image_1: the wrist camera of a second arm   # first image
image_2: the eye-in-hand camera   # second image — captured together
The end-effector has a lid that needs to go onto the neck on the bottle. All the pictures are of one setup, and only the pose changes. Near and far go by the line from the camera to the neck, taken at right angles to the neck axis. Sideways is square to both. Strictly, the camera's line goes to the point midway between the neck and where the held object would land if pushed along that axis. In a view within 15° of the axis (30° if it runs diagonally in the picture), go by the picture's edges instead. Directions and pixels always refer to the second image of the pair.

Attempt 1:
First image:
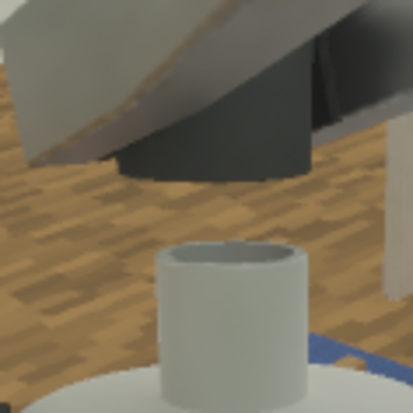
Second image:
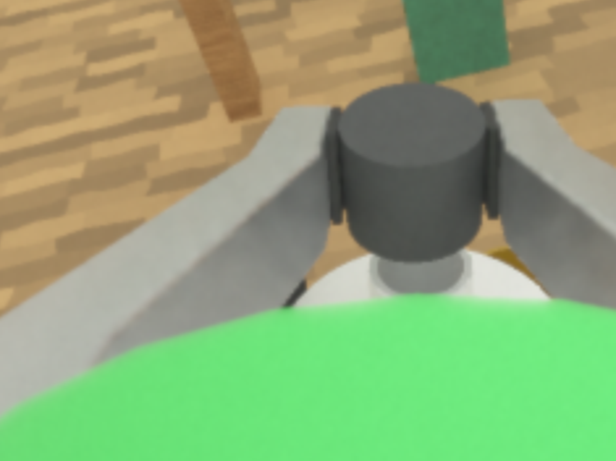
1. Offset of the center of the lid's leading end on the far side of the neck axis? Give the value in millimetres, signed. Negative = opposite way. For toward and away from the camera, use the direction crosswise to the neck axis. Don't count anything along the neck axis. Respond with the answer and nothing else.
2.3
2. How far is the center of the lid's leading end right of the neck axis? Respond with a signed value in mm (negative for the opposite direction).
-0.8
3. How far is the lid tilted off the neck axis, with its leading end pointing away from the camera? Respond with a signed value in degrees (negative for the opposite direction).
0
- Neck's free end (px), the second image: (420, 265)
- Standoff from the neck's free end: 10.1 mm

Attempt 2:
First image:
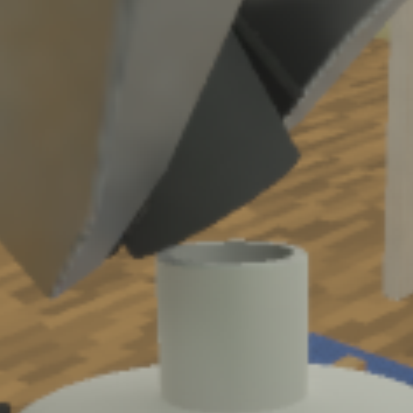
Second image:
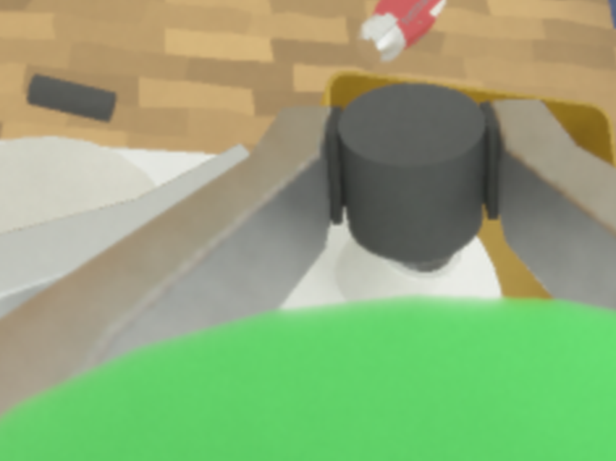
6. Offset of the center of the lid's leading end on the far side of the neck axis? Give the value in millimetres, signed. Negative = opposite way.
-2.2
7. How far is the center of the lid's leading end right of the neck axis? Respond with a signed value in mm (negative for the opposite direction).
-2.2
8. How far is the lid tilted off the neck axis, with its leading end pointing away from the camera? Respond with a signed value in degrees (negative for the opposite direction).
-3
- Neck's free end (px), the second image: (417, 233)
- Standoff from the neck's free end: 6.1 mm

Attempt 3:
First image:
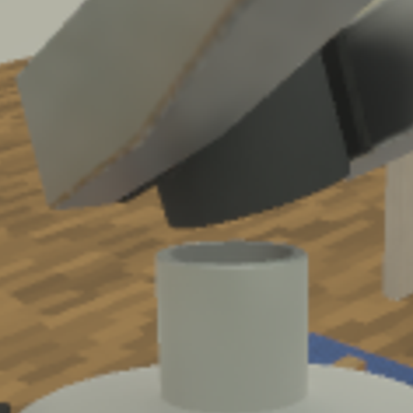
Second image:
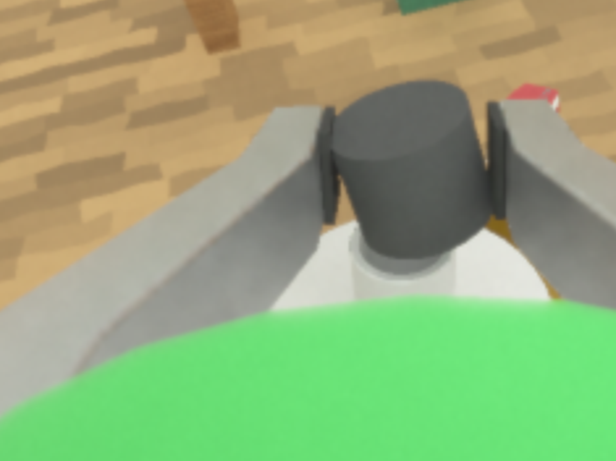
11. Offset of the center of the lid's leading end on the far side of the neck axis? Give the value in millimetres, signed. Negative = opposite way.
0.3
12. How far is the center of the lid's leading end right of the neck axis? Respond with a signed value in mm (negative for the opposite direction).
4.9
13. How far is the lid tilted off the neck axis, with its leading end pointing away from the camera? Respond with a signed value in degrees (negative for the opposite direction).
-9
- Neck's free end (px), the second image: (402, 241)
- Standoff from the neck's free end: 6.4 mm

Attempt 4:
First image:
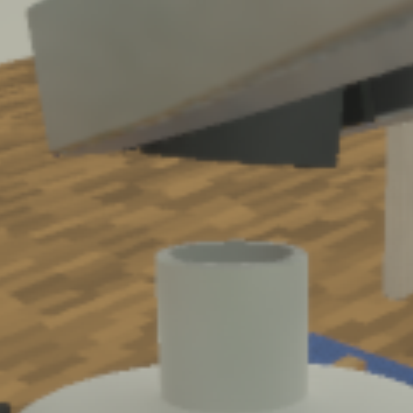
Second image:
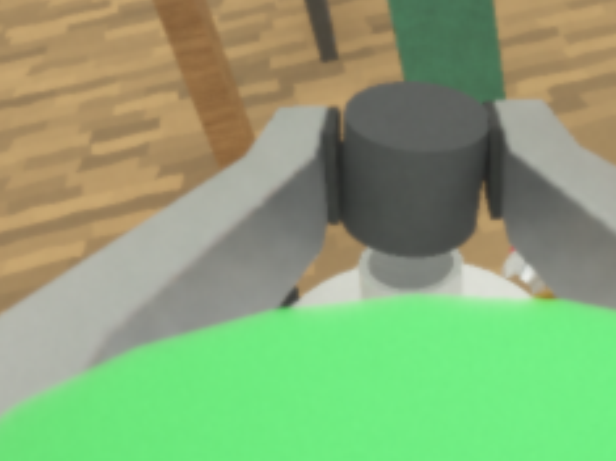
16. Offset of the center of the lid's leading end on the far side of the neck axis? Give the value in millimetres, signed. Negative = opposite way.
-1.9
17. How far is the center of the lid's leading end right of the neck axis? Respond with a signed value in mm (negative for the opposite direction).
-0.1
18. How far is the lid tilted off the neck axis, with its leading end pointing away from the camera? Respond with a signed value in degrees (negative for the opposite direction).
0
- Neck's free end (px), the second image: (410, 261)
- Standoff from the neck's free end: 11.8 mm

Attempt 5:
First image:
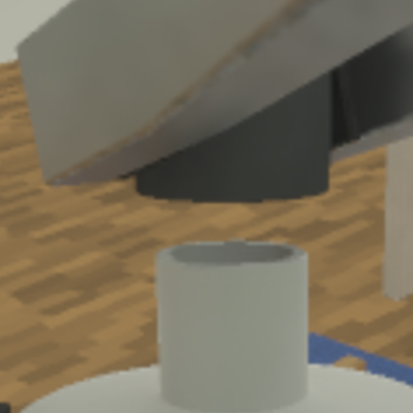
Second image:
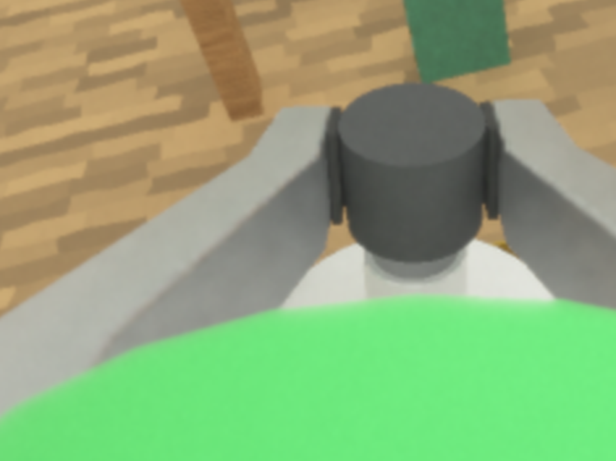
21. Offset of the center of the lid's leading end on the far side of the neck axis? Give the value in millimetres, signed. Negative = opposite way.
-0.1
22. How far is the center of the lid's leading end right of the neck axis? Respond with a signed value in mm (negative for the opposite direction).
0.2
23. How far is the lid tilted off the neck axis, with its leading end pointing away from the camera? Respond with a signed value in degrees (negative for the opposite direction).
0
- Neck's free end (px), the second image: (414, 248)
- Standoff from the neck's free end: 7.9 mm

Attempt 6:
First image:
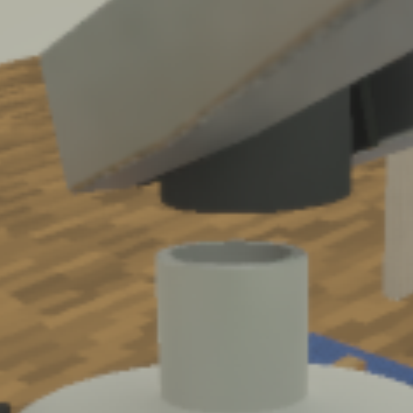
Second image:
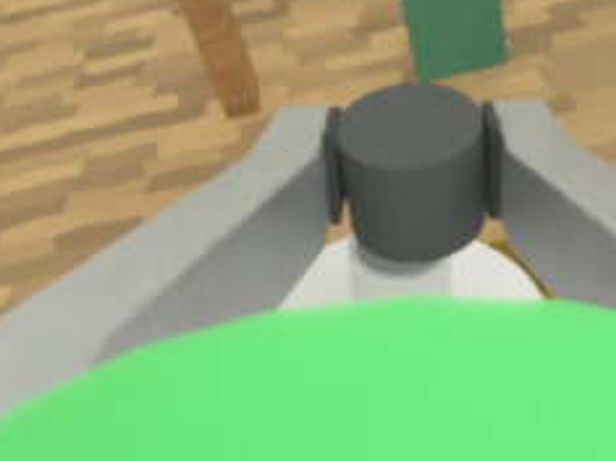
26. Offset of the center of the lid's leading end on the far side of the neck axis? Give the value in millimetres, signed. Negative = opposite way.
-0.4
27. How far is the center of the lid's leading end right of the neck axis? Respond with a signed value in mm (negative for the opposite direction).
3.9
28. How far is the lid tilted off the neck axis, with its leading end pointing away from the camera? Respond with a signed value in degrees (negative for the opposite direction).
1
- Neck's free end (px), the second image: (398, 244)
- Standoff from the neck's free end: 6.9 mm
